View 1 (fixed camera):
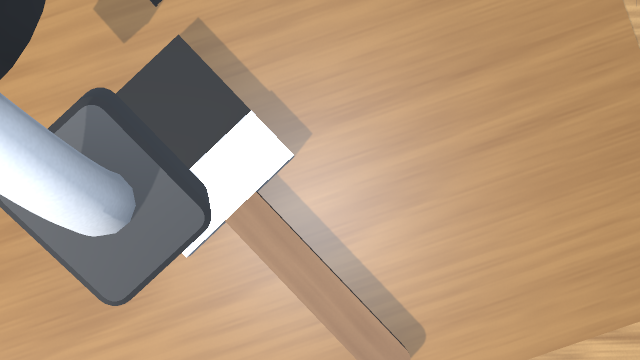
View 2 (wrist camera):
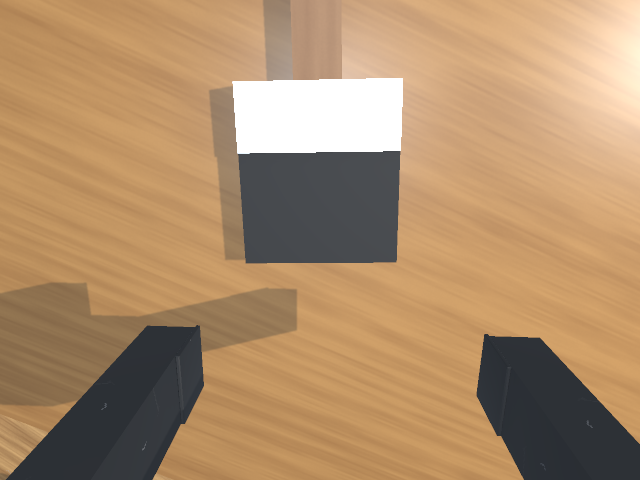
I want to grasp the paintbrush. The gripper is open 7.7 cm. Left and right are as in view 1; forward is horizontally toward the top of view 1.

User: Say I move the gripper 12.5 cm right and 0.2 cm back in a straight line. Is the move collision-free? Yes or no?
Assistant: Yes
